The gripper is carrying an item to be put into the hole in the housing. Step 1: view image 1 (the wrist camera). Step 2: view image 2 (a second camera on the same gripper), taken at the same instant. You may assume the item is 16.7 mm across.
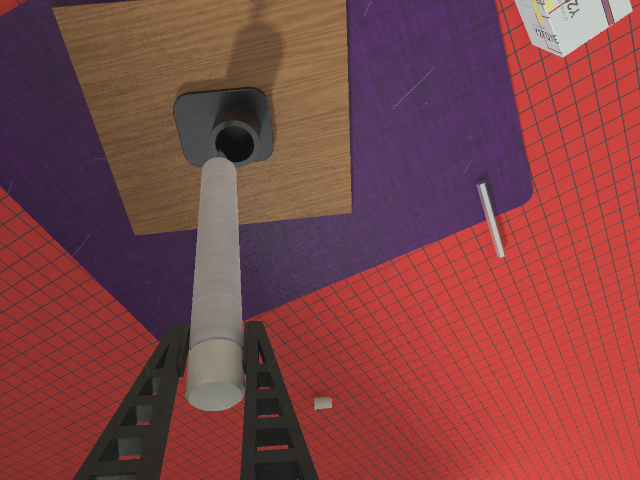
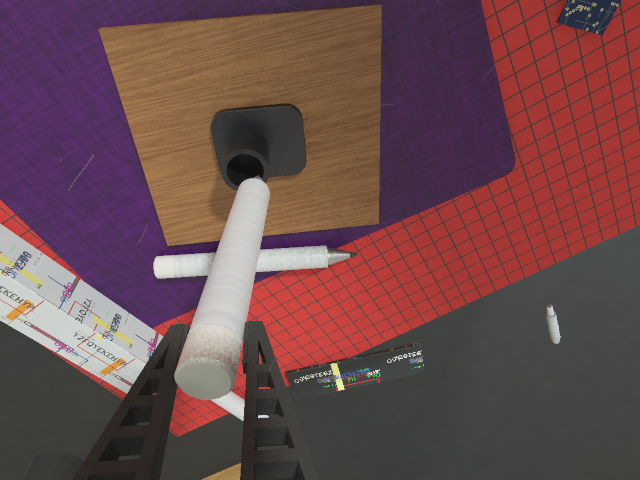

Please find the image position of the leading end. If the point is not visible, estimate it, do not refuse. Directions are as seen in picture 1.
x=219, y=150

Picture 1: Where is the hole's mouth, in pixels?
x=234, y=144

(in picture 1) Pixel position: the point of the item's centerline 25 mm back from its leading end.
x=219, y=174

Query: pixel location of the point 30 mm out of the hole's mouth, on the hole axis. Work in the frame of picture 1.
x=231, y=168

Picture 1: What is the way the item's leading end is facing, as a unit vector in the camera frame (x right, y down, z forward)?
[-0.16, -0.62, 0.76]

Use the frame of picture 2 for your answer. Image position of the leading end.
x=258, y=176

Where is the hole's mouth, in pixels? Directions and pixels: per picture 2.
x=245, y=171

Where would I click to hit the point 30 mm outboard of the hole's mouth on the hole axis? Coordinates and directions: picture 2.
x=242, y=196

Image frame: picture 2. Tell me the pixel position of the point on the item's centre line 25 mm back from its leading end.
x=253, y=194

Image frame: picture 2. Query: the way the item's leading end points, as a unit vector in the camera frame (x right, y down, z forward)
[-0.02, -0.50, 0.86]

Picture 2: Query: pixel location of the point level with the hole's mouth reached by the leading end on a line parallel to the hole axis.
x=258, y=170

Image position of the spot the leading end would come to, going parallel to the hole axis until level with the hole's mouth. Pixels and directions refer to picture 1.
x=220, y=145

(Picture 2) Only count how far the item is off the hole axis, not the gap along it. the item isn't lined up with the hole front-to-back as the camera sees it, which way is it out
forward, toward the camera

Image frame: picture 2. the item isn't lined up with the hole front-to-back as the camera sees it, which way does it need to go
back, away from the camera

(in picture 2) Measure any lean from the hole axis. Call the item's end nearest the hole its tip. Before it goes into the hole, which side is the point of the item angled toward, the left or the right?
It's angled toward the right.

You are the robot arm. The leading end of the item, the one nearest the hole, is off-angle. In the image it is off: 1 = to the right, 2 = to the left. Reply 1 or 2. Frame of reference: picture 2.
1

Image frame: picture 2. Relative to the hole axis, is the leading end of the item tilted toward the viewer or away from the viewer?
Away

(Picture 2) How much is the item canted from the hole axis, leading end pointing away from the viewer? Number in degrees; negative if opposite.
+3.8

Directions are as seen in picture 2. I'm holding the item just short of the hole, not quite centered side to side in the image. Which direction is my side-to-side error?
Rightward.

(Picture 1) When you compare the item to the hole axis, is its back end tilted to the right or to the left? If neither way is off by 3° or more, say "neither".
Right

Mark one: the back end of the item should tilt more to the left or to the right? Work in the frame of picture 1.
left

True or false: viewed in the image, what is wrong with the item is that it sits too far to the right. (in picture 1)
False

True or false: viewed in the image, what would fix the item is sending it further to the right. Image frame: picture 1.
True
